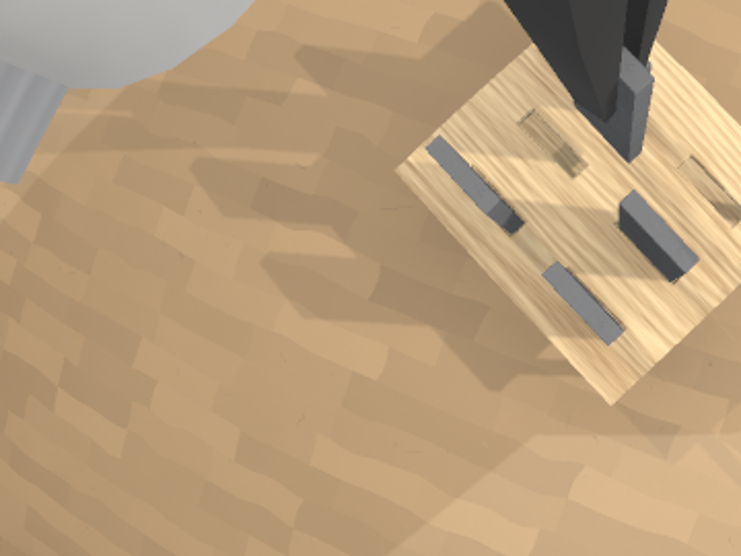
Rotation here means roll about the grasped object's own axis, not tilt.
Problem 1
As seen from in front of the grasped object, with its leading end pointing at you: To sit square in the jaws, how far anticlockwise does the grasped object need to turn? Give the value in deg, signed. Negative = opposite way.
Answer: -13

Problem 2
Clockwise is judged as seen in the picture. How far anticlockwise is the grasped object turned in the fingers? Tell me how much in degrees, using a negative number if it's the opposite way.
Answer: -13
